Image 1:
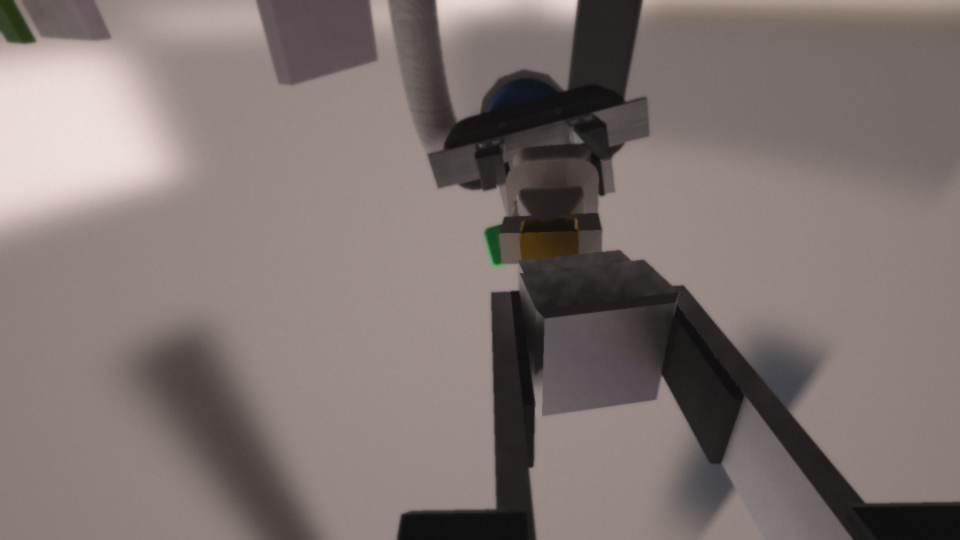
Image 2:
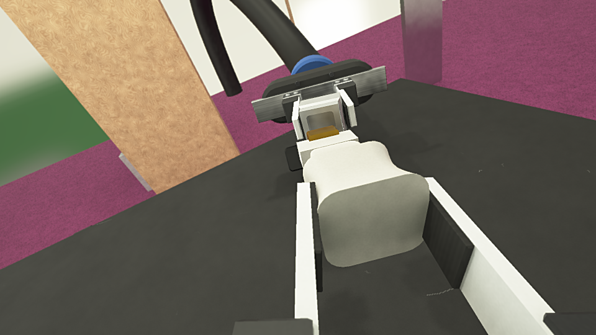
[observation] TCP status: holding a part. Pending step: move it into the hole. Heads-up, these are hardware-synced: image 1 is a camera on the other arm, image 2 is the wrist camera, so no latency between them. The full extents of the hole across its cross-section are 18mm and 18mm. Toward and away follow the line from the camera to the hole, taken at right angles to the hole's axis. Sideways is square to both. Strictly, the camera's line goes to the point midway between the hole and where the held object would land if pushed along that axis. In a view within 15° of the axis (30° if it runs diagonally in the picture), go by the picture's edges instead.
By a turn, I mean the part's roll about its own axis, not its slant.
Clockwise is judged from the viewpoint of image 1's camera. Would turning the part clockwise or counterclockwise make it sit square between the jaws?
Counterclockwise
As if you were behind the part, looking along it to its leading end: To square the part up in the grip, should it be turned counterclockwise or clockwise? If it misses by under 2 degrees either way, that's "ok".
Clockwise
